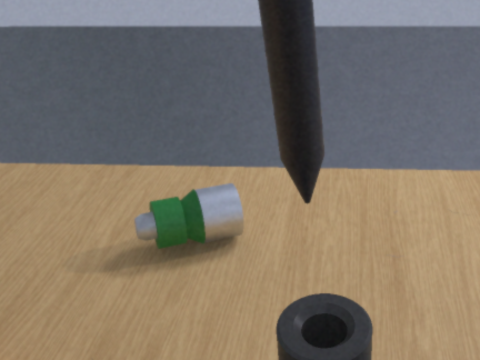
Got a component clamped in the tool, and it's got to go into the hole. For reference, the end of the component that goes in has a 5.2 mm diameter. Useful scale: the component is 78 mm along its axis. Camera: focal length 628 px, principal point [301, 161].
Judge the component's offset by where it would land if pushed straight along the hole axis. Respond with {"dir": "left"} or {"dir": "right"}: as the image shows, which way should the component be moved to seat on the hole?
{"dir": "right"}
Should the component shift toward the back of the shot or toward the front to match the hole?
Toward the front
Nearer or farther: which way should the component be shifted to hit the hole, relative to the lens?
Nearer
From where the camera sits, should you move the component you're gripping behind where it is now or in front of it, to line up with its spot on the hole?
In front
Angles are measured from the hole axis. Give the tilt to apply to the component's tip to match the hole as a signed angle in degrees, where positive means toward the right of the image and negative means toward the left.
-3°
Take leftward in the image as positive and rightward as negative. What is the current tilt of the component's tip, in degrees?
-3°
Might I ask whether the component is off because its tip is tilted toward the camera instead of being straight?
No
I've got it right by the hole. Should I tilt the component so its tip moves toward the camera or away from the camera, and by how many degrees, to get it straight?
Tip toward the camera, 10°
